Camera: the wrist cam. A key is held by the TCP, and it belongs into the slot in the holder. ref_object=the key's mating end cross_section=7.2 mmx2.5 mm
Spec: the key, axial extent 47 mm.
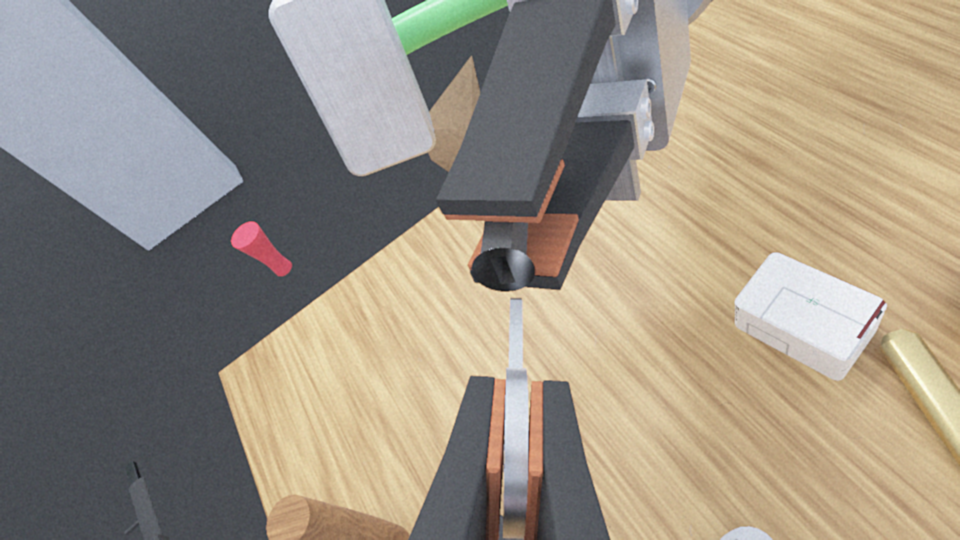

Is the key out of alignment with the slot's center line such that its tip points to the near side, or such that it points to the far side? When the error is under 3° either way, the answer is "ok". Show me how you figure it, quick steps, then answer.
Tip at (515, 301)
30 mm back along its center line: (514, 428)
If it were straight, that would be at (508, 430)
The difference has a component of 2.8 px to the near side
At about 2.8 px/mm, that's 2.8 / 2.8 = 1.0 mm
Its rear end leans asin(1.0 / 30) = 2° that way, so its tip points to the far side
Final answer: ok

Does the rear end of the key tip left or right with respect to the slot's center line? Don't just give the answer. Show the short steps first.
Tip at (515, 301)
30 mm back along its center line: (514, 428)
If it were straight, that would be at (508, 430)
The difference has a component of 6.5 px right
At about 5.72 px/mm, that's 6.5 / 5.72 = 1.1 mm
Its rear end leans asin(1.1 / 30) = 2° that way, so its tip points left
Final answer: right

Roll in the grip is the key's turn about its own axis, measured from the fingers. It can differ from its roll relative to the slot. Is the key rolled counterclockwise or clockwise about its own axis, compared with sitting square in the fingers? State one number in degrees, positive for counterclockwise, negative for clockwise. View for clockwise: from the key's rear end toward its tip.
0

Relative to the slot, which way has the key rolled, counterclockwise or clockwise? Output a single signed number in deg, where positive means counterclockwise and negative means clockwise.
-16

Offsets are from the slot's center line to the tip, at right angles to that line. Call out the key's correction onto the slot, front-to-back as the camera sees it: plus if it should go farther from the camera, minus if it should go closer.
-6.6 mm

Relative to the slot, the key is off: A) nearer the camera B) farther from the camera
B

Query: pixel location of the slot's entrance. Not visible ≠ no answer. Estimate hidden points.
(503, 270)

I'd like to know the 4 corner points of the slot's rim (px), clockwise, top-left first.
(490, 258), (505, 255), (515, 282), (501, 284)

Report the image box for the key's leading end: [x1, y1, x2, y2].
[509, 297, 521, 304]

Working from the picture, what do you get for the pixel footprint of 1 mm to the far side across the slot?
3.3

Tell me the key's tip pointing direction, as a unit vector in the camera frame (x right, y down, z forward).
[0.05, -0.71, 0.71]

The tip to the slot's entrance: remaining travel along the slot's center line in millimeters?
2.4 mm

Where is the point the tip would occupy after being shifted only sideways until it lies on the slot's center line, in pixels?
(502, 279)

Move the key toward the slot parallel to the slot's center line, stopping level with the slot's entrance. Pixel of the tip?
(516, 292)
